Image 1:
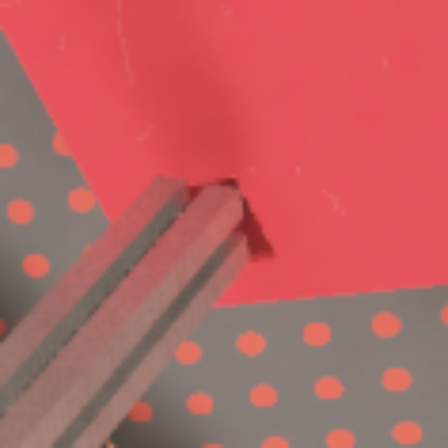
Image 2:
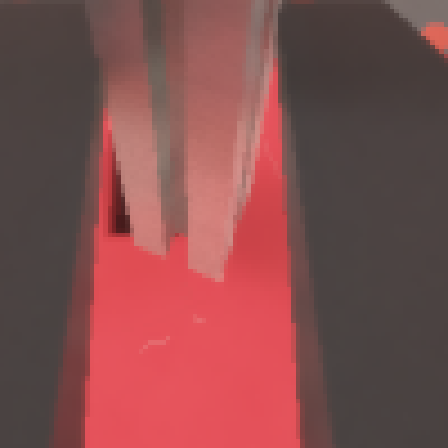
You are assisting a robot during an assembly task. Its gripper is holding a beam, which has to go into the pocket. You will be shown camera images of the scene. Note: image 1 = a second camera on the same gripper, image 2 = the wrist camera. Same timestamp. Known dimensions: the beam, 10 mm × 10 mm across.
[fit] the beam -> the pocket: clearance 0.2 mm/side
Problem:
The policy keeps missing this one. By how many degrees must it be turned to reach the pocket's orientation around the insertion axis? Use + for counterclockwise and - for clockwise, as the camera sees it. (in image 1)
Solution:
21°

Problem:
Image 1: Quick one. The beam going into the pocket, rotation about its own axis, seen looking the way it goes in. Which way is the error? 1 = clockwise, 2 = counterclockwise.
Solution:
1

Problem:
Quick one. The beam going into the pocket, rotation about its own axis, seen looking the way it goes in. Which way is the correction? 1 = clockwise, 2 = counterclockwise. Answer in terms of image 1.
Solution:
2

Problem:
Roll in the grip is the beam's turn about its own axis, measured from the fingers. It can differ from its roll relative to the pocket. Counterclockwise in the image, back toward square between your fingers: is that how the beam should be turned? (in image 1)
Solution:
Yes

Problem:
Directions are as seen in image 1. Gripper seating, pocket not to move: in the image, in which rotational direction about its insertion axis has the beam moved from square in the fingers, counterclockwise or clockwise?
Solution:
Clockwise

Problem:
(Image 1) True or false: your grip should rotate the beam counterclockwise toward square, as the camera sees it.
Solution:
True

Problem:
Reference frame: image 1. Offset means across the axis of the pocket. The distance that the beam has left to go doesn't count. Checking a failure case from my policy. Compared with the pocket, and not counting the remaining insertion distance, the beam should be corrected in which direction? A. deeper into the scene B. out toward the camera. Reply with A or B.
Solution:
A

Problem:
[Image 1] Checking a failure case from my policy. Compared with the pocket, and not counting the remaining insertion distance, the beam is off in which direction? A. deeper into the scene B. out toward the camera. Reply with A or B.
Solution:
B

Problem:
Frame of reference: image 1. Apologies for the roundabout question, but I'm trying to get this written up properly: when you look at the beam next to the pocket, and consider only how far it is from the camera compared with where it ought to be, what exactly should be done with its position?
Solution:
Move it farther from the camera
